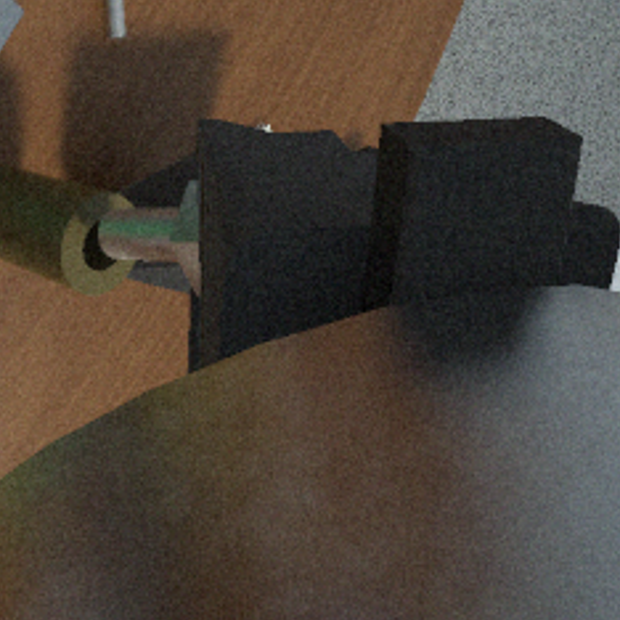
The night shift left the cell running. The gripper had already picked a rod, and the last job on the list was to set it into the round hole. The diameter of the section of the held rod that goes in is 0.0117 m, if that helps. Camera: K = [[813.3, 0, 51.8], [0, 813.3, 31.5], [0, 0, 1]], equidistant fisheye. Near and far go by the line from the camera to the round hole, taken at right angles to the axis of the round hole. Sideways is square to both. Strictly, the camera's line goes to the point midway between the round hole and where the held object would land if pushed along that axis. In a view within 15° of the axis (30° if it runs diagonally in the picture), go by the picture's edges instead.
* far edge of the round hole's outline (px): (121, 250)
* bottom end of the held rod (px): (118, 233)
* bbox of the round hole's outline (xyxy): [82, 218, 123, 271]
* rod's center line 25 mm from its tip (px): (193, 234)
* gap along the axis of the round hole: 8.2 mm
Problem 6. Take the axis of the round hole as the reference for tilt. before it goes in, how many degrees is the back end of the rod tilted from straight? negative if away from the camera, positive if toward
+8°
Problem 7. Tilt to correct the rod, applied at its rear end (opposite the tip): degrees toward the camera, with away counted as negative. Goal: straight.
-8°
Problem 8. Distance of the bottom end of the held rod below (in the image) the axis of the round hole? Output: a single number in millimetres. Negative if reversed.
-3.6
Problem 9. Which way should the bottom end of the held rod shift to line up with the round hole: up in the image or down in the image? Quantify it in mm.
down, 3.6 mm
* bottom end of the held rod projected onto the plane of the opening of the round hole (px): (95, 226)
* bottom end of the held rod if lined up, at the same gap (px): (126, 252)
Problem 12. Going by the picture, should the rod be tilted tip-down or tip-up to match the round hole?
tip-up
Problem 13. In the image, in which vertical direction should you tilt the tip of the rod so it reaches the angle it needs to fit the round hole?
Up
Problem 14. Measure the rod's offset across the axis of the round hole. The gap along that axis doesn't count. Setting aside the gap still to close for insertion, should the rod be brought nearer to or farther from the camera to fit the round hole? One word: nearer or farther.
farther
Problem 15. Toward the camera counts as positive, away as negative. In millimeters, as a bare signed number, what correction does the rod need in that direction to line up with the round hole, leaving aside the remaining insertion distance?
-4.5
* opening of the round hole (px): (103, 244)
